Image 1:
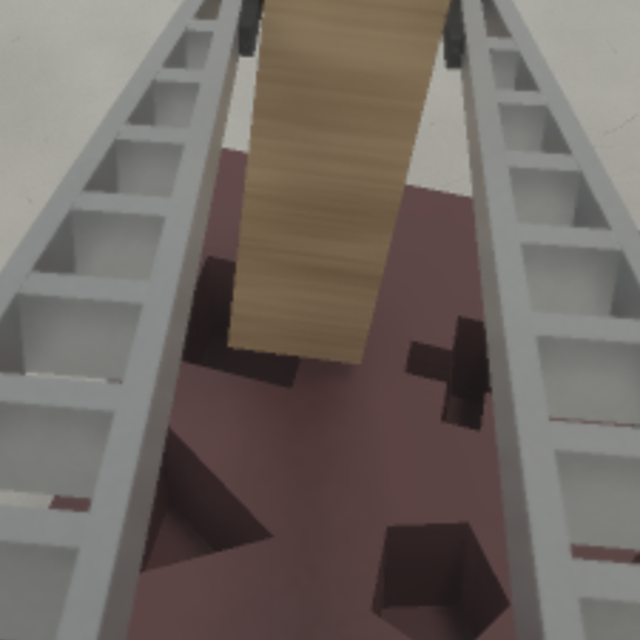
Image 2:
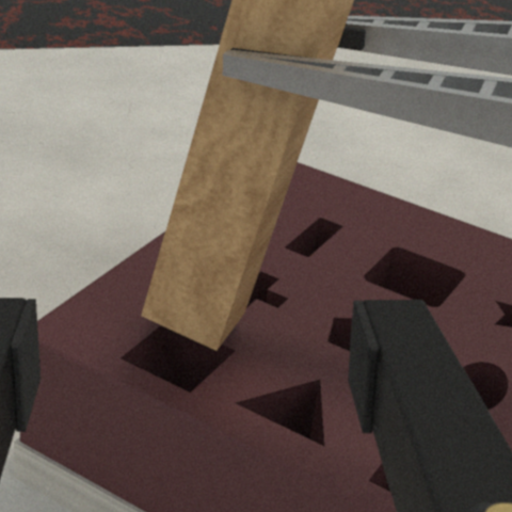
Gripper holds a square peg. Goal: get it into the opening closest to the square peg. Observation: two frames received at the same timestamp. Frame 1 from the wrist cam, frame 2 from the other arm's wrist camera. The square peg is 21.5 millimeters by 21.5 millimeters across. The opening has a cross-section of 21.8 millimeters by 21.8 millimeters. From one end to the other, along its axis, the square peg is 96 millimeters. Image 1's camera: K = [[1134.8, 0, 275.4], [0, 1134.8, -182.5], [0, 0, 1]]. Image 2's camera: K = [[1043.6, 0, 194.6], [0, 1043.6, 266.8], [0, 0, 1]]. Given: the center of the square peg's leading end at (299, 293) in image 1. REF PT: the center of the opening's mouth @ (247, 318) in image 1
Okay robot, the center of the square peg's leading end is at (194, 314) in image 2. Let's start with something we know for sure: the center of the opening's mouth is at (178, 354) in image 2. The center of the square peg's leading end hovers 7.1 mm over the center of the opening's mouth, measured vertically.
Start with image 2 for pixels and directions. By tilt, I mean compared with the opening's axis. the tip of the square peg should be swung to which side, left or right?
right
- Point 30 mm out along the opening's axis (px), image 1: (243, 190)
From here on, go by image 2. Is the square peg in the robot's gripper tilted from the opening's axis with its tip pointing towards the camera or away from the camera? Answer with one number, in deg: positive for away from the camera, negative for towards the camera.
-3
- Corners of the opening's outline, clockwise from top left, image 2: (119, 358), (167, 319), (235, 350), (190, 392)
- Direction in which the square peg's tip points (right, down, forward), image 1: [-0.08, 0.79, 0.60]
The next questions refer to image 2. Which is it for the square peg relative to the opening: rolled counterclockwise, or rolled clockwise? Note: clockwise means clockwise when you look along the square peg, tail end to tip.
Counterclockwise
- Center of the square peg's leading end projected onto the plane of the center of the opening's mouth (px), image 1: (299, 321)
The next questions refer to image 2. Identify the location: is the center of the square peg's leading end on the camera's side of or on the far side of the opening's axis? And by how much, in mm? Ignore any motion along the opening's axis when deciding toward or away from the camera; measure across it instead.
Far side, 8.4 mm
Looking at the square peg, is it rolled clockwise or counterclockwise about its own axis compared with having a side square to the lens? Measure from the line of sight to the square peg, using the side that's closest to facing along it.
Clockwise
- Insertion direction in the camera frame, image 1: [0.01, 0.88, 0.47]
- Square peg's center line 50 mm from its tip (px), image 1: (331, 102)
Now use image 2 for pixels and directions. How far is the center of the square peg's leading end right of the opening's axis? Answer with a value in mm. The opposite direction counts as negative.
3.1
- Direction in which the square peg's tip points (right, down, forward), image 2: [-0.26, 0.83, 0.50]
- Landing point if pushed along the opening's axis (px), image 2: (191, 336)
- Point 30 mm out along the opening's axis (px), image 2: (187, 257)
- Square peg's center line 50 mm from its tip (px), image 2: (247, 146)
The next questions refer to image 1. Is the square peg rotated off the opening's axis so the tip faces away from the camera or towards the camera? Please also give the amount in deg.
Away, 9°
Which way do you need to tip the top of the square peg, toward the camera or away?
away
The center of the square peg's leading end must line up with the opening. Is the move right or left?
Left
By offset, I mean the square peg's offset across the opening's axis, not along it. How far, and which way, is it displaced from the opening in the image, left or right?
8.9 mm right
